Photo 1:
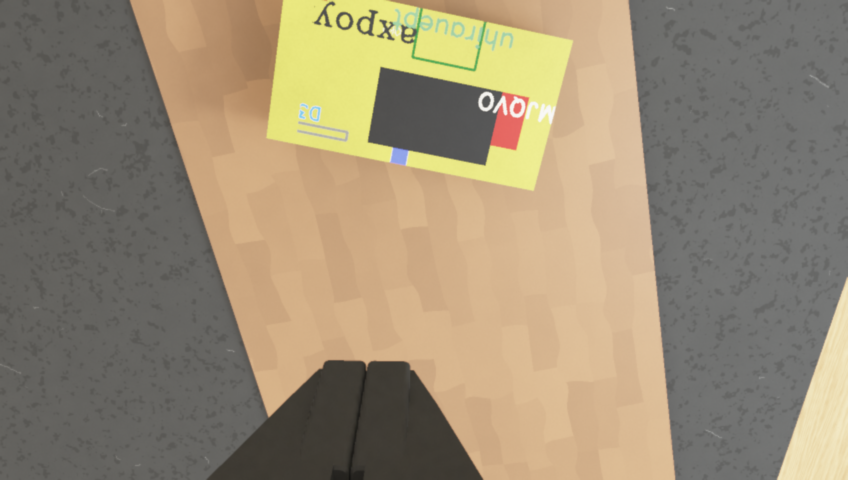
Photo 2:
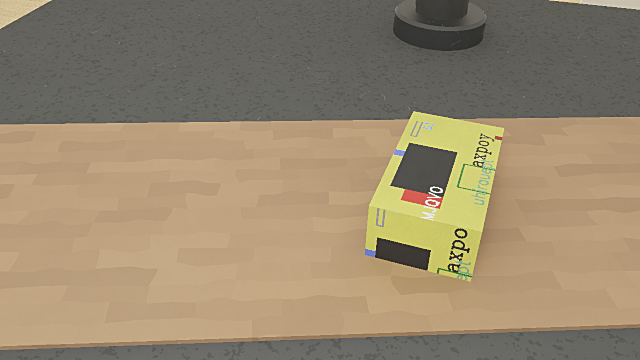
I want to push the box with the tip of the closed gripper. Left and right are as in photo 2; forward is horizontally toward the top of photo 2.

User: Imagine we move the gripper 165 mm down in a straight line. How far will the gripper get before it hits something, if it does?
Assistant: All the way
